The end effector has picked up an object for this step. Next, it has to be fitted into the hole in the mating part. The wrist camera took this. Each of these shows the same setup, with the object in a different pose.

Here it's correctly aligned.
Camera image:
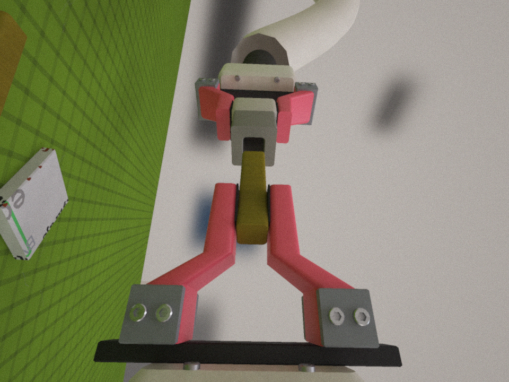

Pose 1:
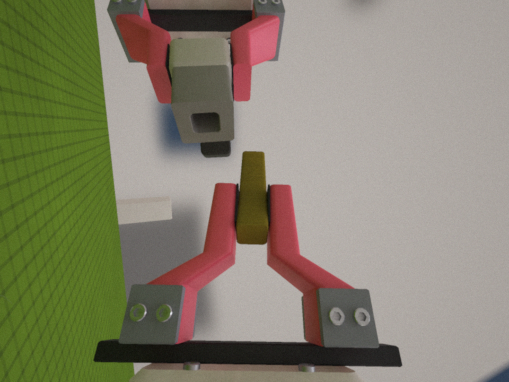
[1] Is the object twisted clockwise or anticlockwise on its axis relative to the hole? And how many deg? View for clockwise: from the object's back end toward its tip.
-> 0°

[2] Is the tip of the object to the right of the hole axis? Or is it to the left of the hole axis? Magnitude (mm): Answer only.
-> 23 mm right
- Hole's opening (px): (205, 123)
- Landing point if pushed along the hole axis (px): (251, 150)
